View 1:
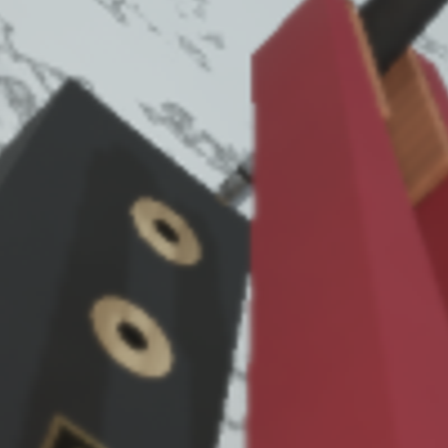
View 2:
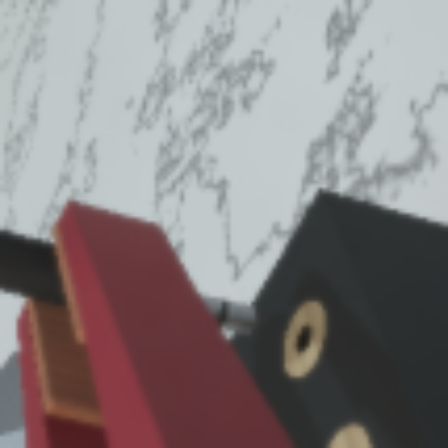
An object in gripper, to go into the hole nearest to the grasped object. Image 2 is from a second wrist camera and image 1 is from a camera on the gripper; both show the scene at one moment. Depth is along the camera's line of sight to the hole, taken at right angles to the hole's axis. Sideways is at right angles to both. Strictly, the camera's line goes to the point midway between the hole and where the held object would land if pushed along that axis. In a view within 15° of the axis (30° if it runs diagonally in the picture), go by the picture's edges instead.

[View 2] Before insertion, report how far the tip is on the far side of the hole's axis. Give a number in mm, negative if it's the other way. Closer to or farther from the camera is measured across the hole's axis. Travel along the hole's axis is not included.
-2.3

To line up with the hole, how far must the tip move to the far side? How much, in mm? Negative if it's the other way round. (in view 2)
2.3
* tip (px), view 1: [225, 200]
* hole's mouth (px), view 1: [166, 231]
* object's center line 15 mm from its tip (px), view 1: [310, 110]
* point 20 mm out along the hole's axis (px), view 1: [278, 120]
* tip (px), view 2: [253, 320]
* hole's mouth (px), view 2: [304, 339]
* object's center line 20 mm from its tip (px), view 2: [100, 285]
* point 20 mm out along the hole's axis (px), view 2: [162, 304]
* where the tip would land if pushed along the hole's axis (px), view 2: [314, 335]
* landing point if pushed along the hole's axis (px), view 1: [177, 247]
